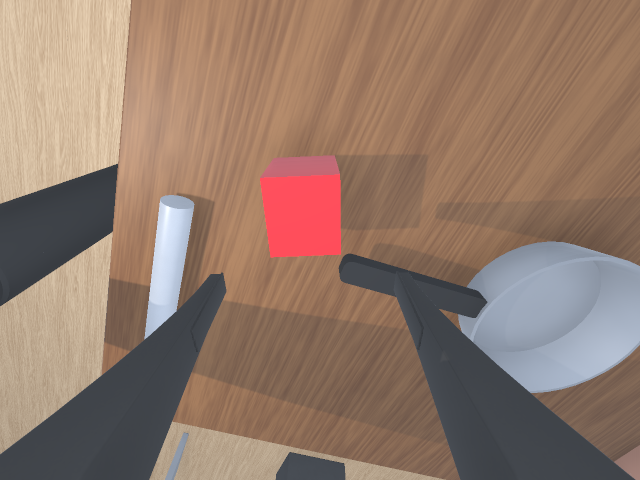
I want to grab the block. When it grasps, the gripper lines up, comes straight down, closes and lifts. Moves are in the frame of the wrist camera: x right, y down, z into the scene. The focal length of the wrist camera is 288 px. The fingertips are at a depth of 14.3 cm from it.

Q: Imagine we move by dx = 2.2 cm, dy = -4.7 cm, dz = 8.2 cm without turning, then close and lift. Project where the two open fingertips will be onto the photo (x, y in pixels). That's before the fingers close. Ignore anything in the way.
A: (287, 206) and (395, 205)

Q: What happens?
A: A finger hits the block on the way in.
